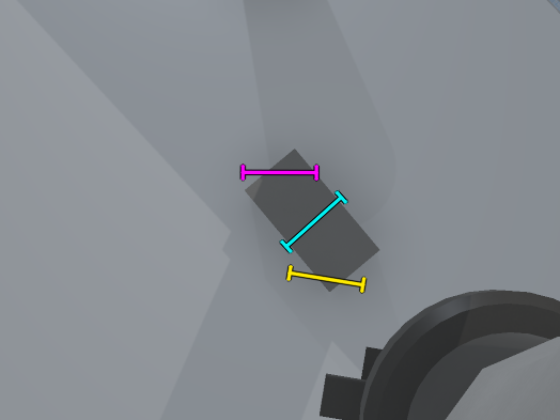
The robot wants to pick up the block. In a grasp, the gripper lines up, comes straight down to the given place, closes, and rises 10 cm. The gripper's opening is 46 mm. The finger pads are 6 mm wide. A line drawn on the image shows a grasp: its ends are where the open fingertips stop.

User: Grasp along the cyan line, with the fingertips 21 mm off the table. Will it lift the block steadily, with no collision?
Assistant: Yes.
